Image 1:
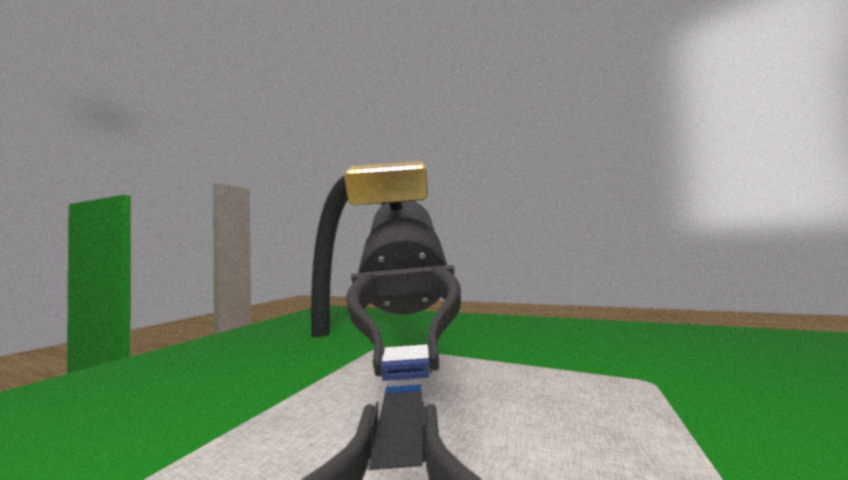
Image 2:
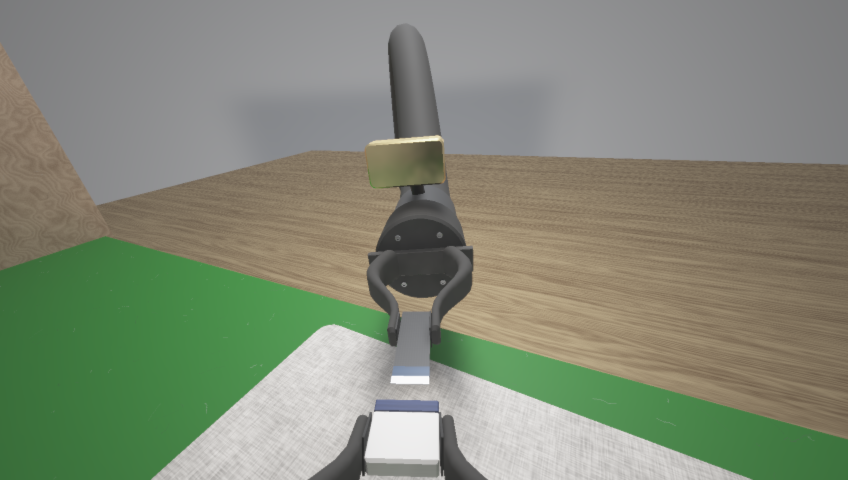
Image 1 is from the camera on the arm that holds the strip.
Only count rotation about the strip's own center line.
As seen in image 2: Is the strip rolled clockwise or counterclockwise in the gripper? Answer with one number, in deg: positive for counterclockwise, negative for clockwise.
-4
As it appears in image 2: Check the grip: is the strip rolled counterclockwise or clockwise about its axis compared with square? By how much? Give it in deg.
Clockwise, 4°
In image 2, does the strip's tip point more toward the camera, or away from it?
Toward
